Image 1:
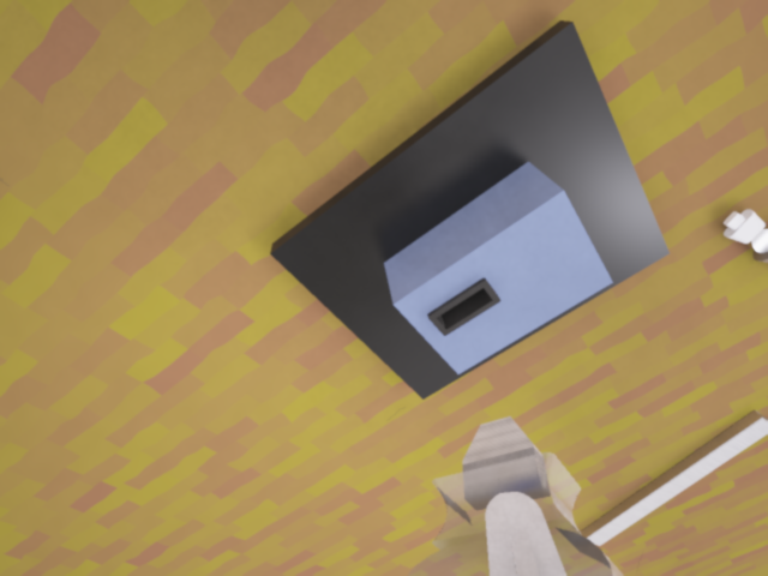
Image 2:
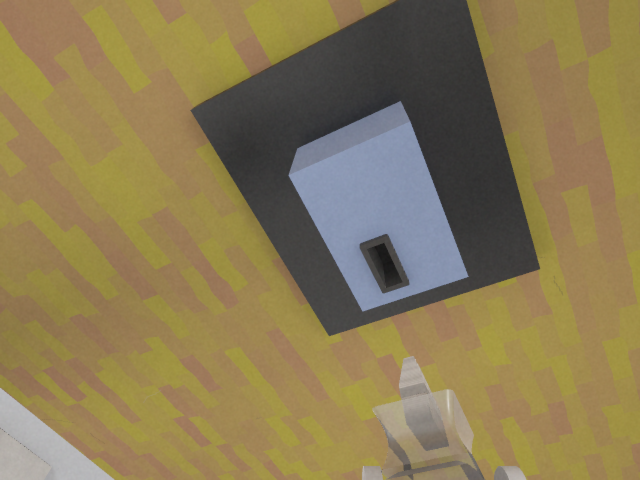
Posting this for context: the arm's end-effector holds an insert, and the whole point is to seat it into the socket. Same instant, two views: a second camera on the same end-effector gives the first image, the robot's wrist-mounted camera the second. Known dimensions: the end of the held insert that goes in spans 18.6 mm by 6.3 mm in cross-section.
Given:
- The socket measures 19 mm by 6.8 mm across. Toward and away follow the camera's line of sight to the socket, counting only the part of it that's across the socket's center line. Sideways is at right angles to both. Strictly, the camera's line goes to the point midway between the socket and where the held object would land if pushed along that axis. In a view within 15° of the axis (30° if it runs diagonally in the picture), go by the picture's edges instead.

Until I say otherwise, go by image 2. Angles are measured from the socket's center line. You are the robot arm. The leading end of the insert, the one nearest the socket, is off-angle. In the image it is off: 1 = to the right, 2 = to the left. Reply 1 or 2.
2
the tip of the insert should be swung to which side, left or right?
right
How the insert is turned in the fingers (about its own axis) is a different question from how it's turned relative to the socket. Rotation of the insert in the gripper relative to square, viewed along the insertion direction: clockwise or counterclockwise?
Counterclockwise
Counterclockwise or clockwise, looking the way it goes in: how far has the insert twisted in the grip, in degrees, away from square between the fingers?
counterclockwise, 24 degrees
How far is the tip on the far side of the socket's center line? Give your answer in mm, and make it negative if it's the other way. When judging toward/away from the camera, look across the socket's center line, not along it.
+4
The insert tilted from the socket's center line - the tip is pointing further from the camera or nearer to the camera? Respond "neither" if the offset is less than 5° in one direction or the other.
Nearer
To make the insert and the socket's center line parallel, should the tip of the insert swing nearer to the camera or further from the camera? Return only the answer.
Further
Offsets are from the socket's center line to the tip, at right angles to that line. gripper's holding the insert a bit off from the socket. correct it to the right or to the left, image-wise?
to the left
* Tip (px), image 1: [497, 423]
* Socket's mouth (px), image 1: [464, 309]
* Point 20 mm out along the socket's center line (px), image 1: [481, 347]
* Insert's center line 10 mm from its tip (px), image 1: [502, 458]
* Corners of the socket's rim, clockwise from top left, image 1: [436, 318], [483, 287], [493, 300], [446, 329]
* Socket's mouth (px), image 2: [385, 266]
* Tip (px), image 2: [412, 364]
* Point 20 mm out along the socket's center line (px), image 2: [389, 299]
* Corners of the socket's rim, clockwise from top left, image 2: [366, 249], [384, 242], [402, 282], [385, 288]
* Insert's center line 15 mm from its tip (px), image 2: [424, 416]
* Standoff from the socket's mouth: 45 mm
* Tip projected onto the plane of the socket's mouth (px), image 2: [397, 273]
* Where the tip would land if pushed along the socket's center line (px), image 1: [456, 321]
